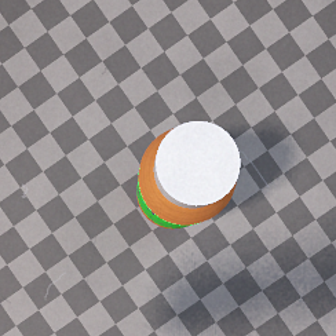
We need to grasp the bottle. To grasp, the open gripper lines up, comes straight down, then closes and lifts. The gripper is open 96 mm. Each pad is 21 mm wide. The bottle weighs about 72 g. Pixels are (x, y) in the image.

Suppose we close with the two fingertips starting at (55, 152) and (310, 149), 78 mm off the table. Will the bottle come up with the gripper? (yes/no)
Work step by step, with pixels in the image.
Way in: clear.
The fingers overlap it by 24 mm from their tips.
Width at the pads: 32 mm
Once gripped, the pads press on it about 20° from head-on.
Weight: about 72 g
Center of mass: (181, 182), 7 mm horizontally from the middle of where it's gripped
The pads can hold that.
Answer: yes
